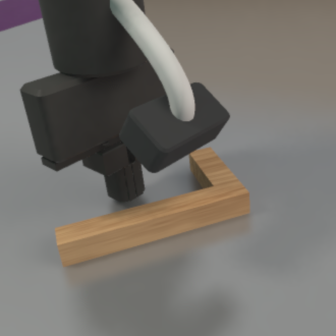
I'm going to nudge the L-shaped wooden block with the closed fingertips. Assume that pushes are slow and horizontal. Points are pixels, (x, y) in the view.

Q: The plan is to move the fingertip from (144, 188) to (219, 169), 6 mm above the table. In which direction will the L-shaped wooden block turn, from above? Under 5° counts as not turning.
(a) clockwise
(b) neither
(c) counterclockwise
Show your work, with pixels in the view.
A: In the view, it goes mostly right.
The center of mass is at (176, 204).
The push's line passes above the center of mass.
Pushing right, above the center of mass, turns it clockwise.
Answer: a
